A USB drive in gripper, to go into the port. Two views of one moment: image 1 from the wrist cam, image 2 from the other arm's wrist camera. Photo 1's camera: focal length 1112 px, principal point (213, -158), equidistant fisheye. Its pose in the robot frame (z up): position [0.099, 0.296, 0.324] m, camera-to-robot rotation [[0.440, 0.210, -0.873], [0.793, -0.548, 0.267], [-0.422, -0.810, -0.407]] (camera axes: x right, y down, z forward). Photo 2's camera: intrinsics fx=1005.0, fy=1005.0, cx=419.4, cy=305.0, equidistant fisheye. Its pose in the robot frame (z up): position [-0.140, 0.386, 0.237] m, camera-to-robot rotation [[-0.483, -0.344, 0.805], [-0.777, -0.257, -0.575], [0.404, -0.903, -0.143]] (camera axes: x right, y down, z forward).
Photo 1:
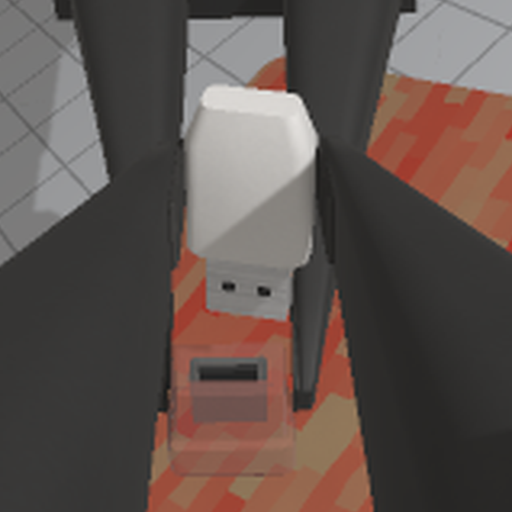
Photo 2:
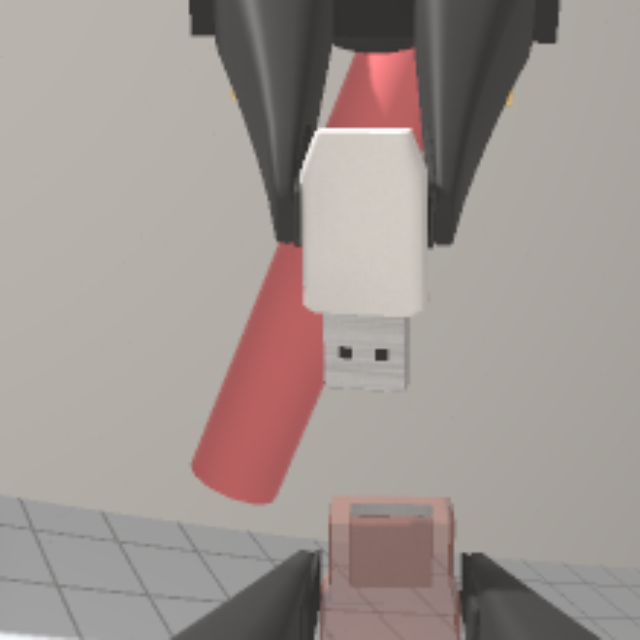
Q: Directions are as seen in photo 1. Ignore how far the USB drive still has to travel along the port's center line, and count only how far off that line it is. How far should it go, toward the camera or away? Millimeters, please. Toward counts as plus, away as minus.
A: -2.5 mm
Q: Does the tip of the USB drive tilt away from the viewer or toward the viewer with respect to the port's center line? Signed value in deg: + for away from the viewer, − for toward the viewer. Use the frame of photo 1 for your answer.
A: -6
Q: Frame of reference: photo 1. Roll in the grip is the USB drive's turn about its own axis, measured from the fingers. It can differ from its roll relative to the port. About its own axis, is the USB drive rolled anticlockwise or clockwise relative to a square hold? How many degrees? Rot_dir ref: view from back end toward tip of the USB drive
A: clockwise, 13°
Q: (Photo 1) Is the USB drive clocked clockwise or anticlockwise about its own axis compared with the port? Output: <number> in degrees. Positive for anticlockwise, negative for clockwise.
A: -13
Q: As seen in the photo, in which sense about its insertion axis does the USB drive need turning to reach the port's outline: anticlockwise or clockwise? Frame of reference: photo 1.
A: anticlockwise
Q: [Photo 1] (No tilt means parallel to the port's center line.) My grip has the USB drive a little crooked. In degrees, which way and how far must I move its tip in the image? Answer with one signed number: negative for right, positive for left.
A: -2°
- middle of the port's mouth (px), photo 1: (227, 369)
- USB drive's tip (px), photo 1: (249, 306)
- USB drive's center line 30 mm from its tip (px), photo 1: (250, 147)
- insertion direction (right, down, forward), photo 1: [0.04, 0.90, 0.43]
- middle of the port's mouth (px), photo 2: (391, 510)
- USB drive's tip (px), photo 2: (367, 385)
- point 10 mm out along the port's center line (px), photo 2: (392, 448)
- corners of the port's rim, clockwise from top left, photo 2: (350, 503), (432, 504), (434, 517), (349, 516)
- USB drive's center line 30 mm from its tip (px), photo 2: (364, 183)
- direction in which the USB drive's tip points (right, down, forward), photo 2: [0.00, 0.96, 0.29]
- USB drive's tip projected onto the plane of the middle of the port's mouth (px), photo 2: (366, 503)
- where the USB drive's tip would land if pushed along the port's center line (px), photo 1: (251, 380)
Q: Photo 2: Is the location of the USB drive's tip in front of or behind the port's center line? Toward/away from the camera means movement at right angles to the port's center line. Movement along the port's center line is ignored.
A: behind
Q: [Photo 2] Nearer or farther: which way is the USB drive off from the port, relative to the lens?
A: Farther
